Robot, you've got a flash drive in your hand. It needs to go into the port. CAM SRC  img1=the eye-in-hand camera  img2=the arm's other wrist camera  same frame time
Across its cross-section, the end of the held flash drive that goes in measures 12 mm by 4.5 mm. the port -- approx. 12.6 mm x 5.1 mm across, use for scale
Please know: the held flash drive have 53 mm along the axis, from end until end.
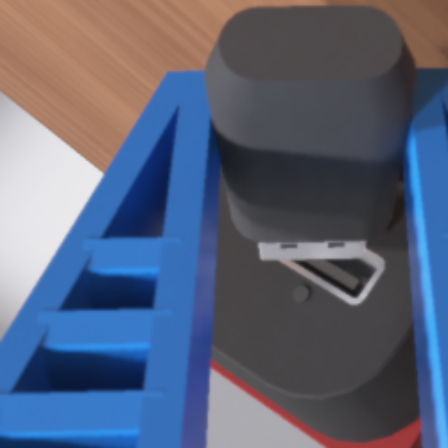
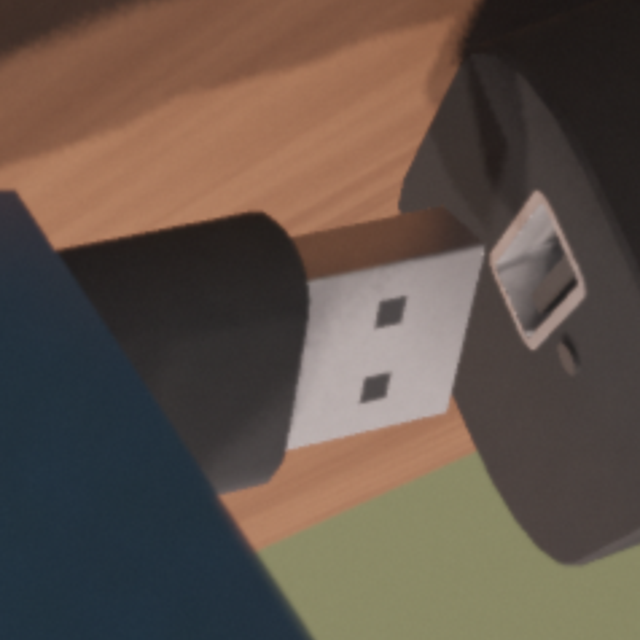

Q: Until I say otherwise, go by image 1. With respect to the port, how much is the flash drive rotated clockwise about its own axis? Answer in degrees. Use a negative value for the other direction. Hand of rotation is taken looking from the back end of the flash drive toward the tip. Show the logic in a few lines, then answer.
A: Across its tip, its midline runs from (261, 241) to (364, 239)
Matched to the port, that would run from (271, 212) to (355, 269)
So it's rolled about 36° anticlockwise
Final answer: -36

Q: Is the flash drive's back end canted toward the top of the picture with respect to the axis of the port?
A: no

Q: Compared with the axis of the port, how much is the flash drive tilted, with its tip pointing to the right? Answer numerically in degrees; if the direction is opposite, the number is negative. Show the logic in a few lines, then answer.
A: Tip at (312, 240)
50 mm back along its center line: (310, 59)
If it were straight, that would be at (136, 3)
The difference has a component of 170.1 px to the right
At about 11.59 px/mm, that's 170.1 / 11.59 = 14.7 mm
Its back end leans asin(14.7 / 50) = 17° that way, so its tip points to the left
Final answer: -17

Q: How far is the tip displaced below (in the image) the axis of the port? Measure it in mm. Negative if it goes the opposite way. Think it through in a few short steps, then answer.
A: Tip at (312, 240), port at (327, 257)
Gap along the axis ≈ 5.6 mm
Pushed straight in, it lands at (326, 259)
Its miss has a component of 1.4 px toward the bottom of the picture
Scale that way ≈ 7.81 px/mm
Offset = 1.4 / 7.81 = 0.2 mm
Final answer: 0.2
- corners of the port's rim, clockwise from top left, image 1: (299, 217), (380, 264), (356, 300), (275, 251)
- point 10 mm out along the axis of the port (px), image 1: (302, 223)
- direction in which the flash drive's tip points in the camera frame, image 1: [-0.03, 0.47, 0.88]
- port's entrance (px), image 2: (535, 273)
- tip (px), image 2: (447, 310)
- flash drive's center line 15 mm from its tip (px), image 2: (218, 360)
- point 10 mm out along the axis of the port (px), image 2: (374, 333)
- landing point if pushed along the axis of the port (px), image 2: (536, 277)
